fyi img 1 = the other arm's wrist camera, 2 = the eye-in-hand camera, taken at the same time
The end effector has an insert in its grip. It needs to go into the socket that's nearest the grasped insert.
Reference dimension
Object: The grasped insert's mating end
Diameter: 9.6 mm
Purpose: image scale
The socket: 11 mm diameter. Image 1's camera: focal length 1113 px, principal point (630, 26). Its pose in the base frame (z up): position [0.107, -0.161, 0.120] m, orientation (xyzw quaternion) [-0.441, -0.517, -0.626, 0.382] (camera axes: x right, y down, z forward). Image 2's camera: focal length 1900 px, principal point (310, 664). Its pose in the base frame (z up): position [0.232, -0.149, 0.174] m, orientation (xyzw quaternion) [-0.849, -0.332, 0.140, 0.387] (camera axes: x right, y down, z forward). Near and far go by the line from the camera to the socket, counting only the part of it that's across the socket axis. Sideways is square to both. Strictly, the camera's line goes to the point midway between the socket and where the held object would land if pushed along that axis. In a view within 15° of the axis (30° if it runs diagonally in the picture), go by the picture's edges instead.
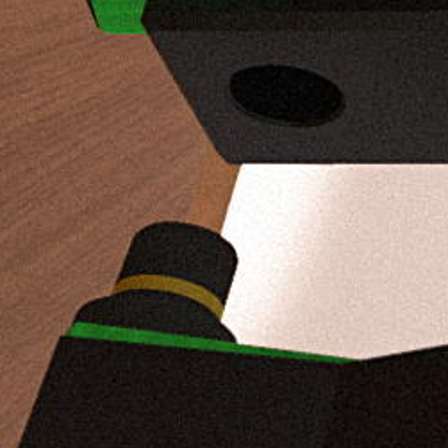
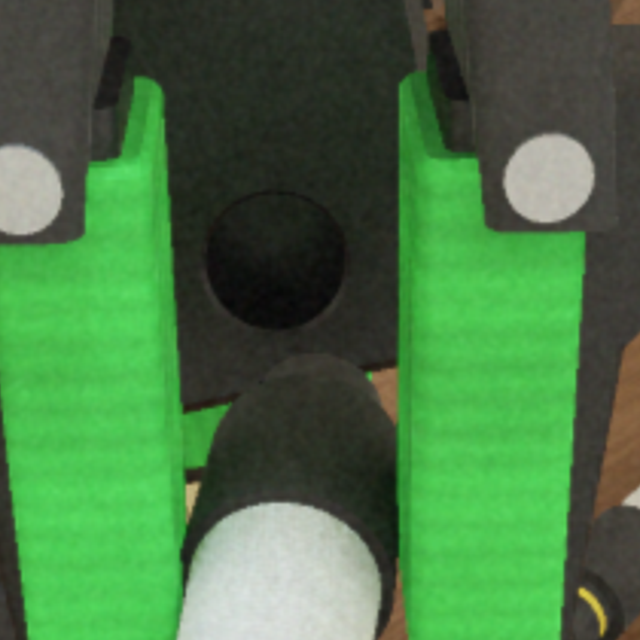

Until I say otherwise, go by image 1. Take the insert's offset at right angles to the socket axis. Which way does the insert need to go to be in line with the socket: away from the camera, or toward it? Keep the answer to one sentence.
It needs to go toward the camera.

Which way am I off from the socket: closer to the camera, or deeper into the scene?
Deeper into the scene.

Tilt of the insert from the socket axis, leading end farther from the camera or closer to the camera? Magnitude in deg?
Farther, 5.1°

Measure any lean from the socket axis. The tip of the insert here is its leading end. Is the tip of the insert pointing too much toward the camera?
No

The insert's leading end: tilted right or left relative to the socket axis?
Right

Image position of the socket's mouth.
(285, 97)

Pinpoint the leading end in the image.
(187, 248)

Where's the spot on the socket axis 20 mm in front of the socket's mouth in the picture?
(247, 287)

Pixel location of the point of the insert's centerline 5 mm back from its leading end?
(170, 296)

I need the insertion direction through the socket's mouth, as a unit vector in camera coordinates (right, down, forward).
[-0.01, -0.81, 0.58]

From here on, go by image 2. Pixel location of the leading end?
(318, 411)

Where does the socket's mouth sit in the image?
(275, 265)

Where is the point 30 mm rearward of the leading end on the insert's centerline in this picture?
(277, 628)

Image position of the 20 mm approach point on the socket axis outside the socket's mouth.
(275, 350)

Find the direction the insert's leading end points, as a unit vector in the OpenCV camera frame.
[0.09, -0.54, 0.83]

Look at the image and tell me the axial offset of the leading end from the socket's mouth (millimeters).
15.4 mm

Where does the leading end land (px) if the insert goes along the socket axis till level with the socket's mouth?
(314, 341)

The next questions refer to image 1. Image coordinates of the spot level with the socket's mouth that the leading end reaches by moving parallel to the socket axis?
(221, 106)

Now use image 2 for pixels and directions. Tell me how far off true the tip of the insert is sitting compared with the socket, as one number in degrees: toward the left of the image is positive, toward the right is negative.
-5.8°

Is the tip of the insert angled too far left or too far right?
Too far right
